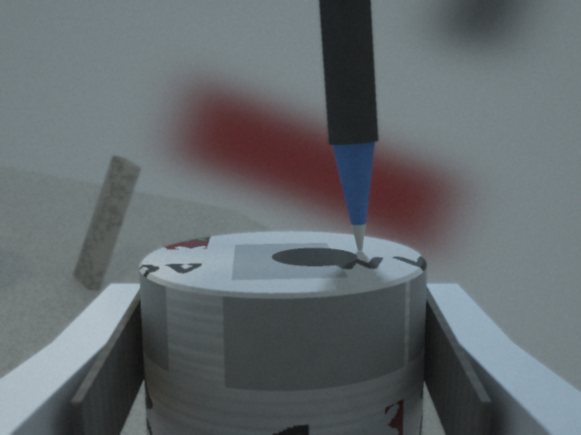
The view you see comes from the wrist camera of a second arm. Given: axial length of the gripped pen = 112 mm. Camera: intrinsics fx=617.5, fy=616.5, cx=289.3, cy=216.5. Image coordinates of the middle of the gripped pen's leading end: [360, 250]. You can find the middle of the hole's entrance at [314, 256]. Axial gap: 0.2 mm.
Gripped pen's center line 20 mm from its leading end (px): [352, 125]
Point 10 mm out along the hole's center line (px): [314, 192]
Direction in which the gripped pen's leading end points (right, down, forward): [0.08, 0.98, 0.17]
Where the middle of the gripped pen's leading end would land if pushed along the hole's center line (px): [360, 251]
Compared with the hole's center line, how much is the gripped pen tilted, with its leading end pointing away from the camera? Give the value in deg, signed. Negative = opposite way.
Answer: 1
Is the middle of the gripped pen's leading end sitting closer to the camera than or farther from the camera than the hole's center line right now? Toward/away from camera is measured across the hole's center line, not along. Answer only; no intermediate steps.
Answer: Farther
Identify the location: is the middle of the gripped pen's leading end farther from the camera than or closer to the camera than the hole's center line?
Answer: Farther
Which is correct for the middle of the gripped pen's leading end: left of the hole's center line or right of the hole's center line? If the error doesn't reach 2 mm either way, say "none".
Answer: Right
